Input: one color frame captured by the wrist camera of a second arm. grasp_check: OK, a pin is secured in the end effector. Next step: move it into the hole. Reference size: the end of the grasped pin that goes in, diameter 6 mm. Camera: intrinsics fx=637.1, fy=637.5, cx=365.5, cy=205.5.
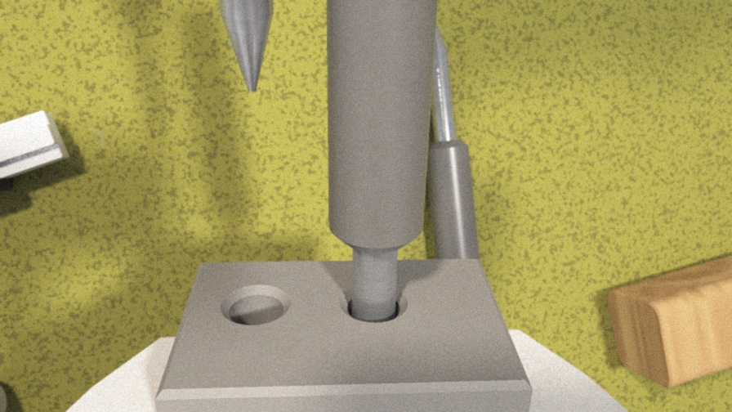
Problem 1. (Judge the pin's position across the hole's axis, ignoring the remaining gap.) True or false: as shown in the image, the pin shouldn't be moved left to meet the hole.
False

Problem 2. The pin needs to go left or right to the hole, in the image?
Left

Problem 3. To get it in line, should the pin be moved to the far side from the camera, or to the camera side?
To the camera side, 0.7 mm.

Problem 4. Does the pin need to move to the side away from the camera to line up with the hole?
No
